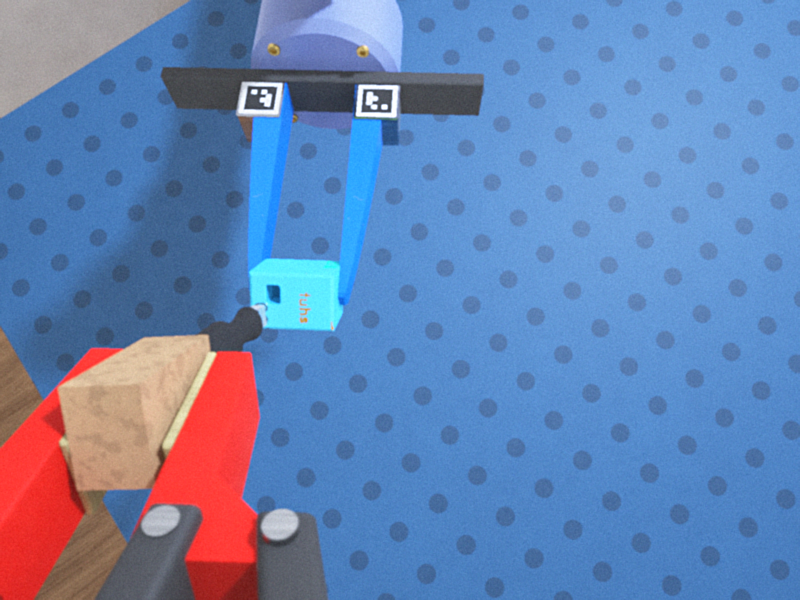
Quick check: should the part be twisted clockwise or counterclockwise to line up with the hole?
clockwise
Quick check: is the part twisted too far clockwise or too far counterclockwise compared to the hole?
counterclockwise
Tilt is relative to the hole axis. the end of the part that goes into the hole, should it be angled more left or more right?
left
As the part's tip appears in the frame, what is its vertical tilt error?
Tip tilted down
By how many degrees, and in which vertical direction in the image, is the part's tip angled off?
2° down
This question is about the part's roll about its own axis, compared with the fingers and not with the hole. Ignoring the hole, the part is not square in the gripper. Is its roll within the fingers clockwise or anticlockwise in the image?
Anticlockwise
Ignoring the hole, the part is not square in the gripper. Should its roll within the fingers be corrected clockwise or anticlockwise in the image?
Clockwise
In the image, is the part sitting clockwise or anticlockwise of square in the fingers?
anticlockwise
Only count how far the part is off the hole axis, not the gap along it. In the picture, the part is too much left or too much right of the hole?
Too much right
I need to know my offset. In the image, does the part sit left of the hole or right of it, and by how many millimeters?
Right of it, 2.8 mm
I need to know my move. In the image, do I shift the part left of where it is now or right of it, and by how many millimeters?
Left of it, 2.8 mm
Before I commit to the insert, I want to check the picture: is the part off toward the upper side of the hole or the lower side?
It's off toward the upper side in the picture.
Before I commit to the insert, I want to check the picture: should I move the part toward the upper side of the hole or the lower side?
Move it toward the lower side in the picture.
